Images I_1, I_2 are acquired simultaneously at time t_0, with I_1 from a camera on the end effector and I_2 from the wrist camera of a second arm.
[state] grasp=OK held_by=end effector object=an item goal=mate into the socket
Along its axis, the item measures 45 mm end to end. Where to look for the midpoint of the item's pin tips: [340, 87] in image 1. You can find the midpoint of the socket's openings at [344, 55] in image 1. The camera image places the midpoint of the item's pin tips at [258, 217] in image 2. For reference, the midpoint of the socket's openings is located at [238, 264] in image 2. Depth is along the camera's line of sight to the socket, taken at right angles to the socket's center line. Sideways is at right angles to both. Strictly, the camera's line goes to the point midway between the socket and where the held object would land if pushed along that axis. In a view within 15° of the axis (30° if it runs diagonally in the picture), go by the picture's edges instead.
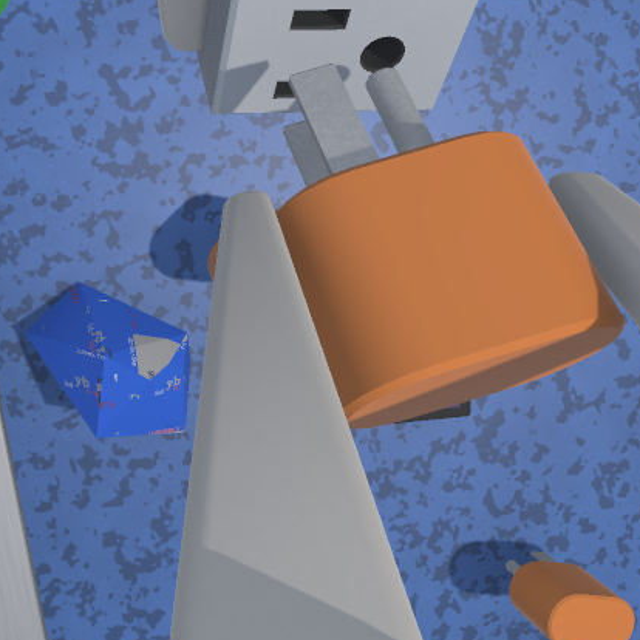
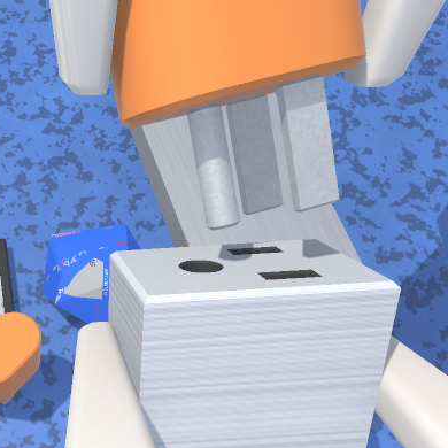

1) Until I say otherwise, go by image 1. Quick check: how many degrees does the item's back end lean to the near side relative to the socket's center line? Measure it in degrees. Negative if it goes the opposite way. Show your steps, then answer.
If it were straight, the item would be seen about 44° from end-on
It's seen about 60° from end-on
Its back end leans 60 - 44 = 16° to the far side, so its tip points to the near side
Answer: -16
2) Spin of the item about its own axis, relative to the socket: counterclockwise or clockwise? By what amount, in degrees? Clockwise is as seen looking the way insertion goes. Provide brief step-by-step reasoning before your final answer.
Across its tip, its midline runs from [285, 103] to [395, 71]
Matched to the socket, that would run from [287, 96] to [392, 79]
So it's rolled about 12° counterclockwise
Answer: Counterclockwise, 12°
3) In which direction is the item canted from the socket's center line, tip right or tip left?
Left
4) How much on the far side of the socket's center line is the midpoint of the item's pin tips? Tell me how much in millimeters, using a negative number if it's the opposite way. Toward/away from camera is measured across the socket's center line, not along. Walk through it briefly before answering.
Image 1: tip at [340, 87], socket at [344, 55]
Image 2: tip at [258, 217], socket at [238, 264]
Let g be the gap along the axis, d the offset away from image 1's camera, and s the offset to the right in image 1
s ≈ -2.1 mm
In image 1 it looks 4.0 mm out along the axis: 0.67 g + 0.74 d + 0.01 s = 4.0
In image 2 it looks 7.1 mm out along the axis: 0.96 g + 0.18 d - 0.23 s = 7.1
Solving: g = 7.1 mm, d = -1.0 mm
Answer: -1.0
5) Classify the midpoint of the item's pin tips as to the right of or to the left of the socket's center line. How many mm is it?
Left, 2.1 mm
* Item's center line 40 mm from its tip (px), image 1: [463, 344]
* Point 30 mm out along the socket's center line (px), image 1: [405, 204]
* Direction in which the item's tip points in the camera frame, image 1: [-0.26, -0.85, 0.45]
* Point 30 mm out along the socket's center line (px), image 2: [261, 53]
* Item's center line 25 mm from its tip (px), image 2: [231, 45]
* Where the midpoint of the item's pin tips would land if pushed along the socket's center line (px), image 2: [253, 262]
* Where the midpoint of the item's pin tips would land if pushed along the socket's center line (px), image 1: [328, 56]
